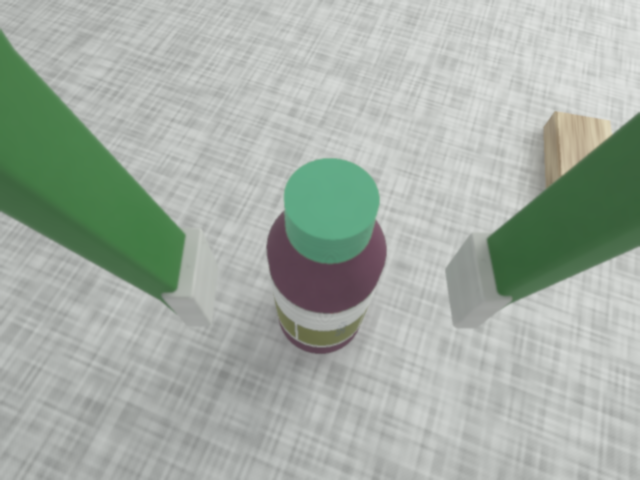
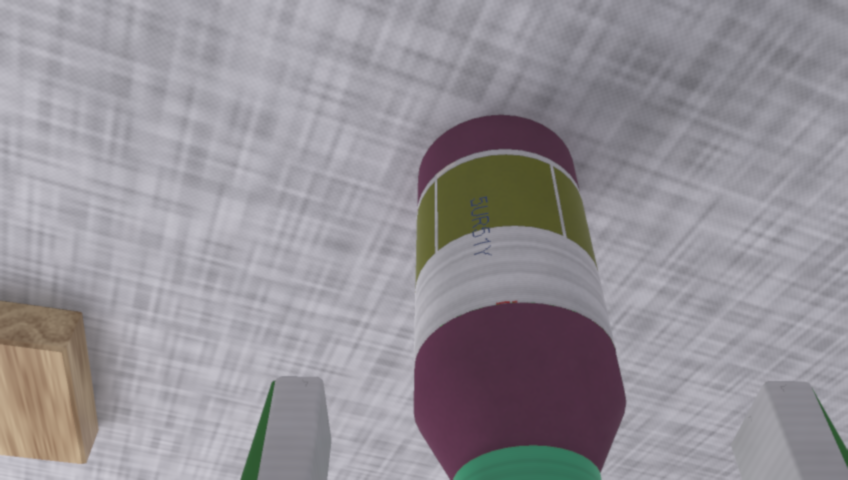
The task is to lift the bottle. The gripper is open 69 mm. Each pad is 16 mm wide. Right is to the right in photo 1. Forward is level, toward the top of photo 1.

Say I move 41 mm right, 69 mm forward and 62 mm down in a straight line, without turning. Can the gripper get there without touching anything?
No
